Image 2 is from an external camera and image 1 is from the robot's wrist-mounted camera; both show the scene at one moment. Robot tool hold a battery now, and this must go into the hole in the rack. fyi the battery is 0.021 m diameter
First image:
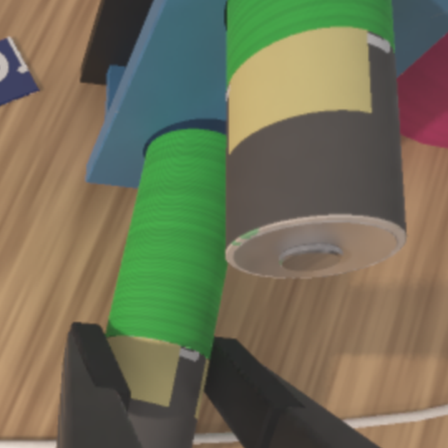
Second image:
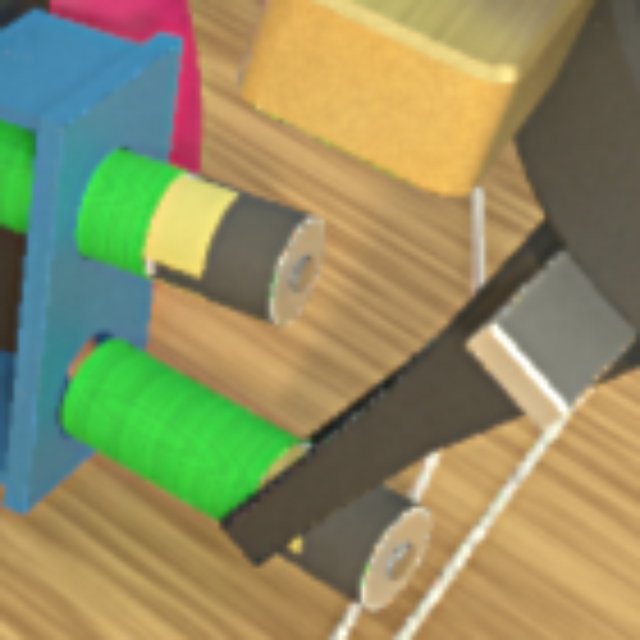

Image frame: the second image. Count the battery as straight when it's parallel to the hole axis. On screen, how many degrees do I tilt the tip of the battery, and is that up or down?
7°, down
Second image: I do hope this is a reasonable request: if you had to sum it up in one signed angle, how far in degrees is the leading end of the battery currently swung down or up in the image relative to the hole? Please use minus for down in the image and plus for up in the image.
+7°
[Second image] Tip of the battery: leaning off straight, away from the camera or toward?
Away
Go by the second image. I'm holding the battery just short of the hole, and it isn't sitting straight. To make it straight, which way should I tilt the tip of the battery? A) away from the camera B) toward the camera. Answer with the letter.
B
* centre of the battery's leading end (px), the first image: [196, 156]
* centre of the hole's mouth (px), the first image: [194, 149]
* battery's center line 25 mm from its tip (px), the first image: [173, 264]
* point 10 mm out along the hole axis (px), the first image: [194, 191]
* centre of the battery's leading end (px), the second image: [95, 386]
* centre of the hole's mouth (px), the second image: [87, 384]
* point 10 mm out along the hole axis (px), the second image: [132, 402]
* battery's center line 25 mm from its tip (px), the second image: [198, 445]
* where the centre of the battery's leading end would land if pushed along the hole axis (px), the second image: [88, 383]
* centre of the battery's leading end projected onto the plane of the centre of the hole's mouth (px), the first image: [196, 149]
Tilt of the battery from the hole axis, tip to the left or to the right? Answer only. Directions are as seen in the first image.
right
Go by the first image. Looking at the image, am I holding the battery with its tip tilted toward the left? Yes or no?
No
